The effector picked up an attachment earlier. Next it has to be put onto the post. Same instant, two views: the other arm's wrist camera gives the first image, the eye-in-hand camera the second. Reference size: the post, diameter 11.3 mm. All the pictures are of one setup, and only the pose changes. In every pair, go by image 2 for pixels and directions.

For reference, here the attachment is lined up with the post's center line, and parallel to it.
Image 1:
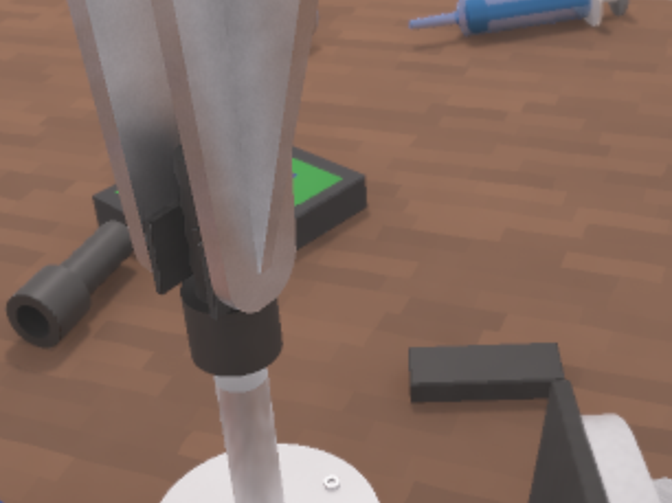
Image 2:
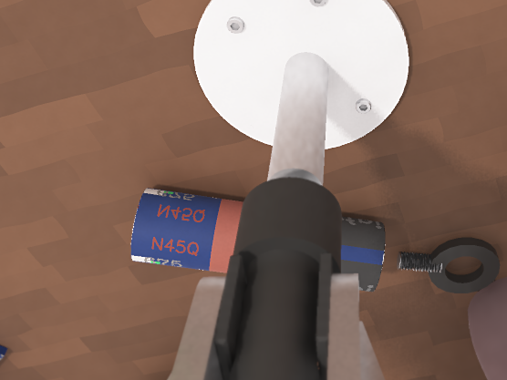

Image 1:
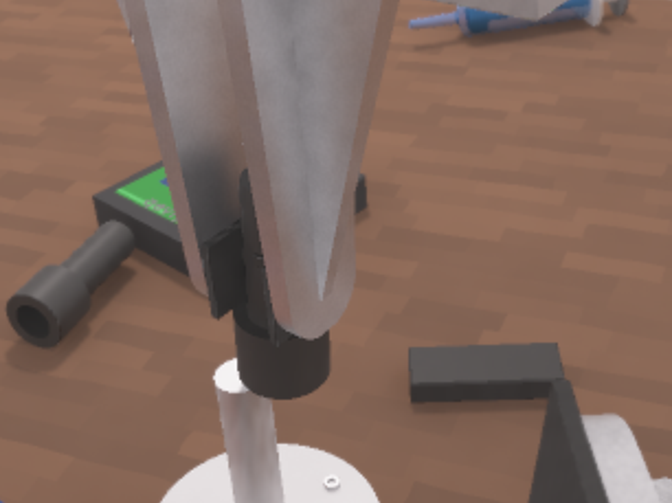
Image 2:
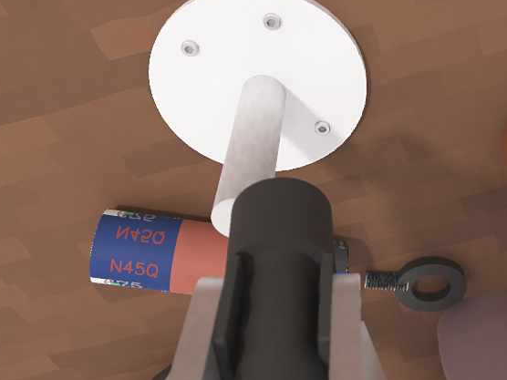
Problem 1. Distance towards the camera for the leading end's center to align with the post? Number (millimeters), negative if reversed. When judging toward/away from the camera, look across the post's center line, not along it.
-5.8

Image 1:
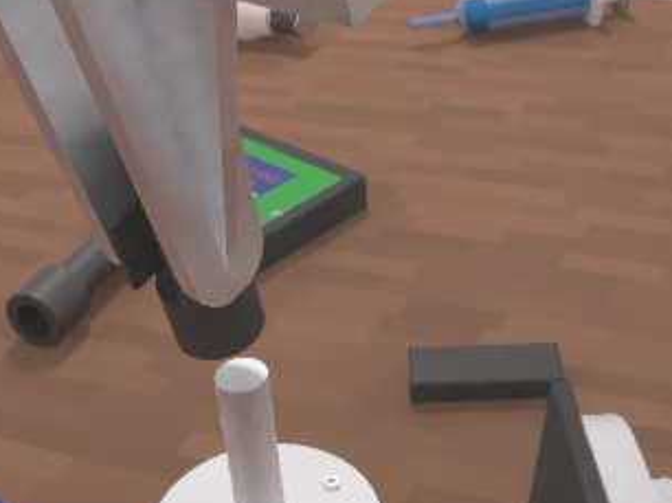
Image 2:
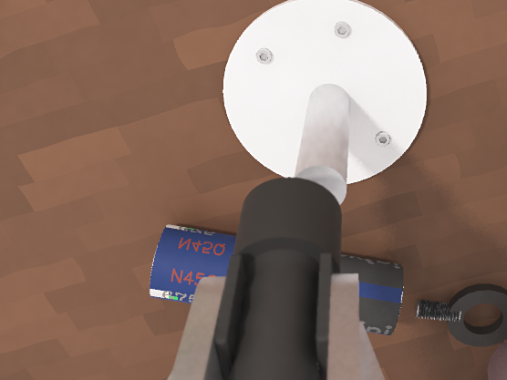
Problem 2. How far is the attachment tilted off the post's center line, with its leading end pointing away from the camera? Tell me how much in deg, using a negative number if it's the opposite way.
-11

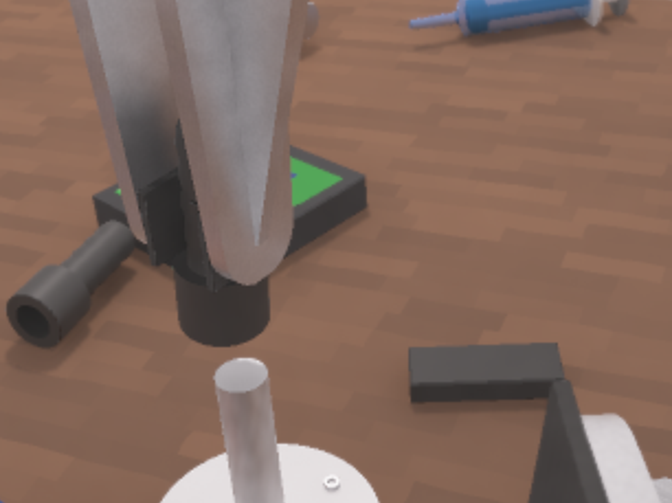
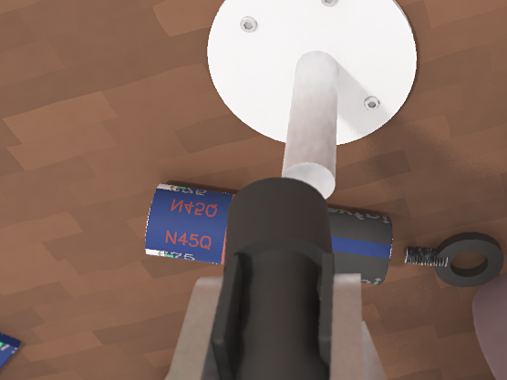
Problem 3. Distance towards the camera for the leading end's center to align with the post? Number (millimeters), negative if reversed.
-1.6

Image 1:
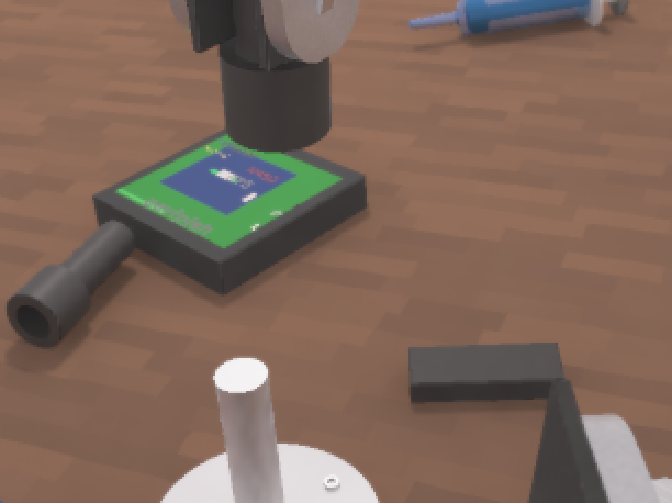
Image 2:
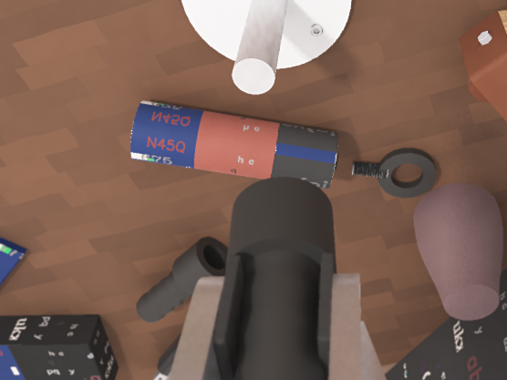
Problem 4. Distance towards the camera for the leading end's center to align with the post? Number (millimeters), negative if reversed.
-8.8
